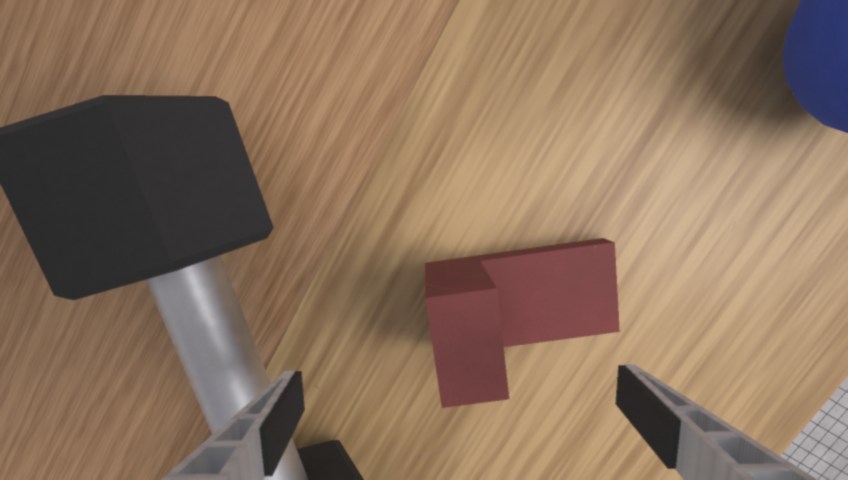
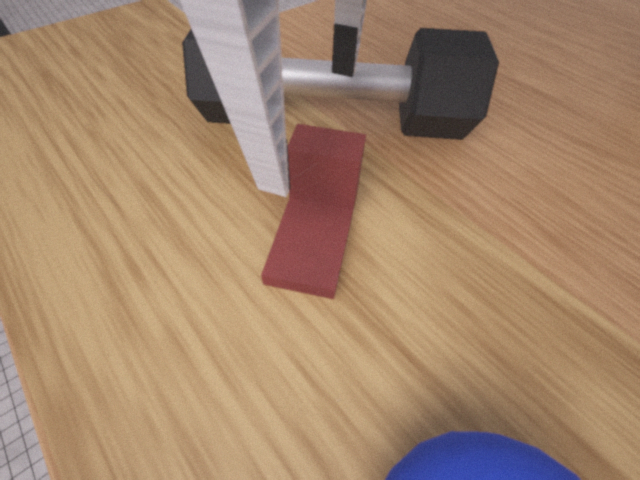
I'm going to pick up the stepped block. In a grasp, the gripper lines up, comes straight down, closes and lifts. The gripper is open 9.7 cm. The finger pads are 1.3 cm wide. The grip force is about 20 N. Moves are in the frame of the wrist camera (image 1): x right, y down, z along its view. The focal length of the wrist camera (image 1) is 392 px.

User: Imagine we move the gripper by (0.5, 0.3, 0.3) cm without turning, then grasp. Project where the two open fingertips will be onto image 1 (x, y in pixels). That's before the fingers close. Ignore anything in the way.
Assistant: (322, 397) and (627, 391)

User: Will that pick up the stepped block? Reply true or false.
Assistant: false

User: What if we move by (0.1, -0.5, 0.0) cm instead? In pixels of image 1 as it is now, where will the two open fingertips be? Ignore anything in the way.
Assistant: (306, 374) and (618, 368)

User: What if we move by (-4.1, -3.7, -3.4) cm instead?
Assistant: (74, 281) and (506, 273)

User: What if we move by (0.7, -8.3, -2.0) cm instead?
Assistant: (308, 100) and (682, 92)

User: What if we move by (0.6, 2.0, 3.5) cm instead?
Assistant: (344, 406) and (587, 401)

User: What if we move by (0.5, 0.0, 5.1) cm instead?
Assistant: (349, 345) and (569, 341)

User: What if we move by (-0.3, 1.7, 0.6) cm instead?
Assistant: (300, 434) and (598, 429)

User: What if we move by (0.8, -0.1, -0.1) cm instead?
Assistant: (328, 389) and (642, 383)

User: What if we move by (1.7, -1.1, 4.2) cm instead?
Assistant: (374, 325) and (607, 321)
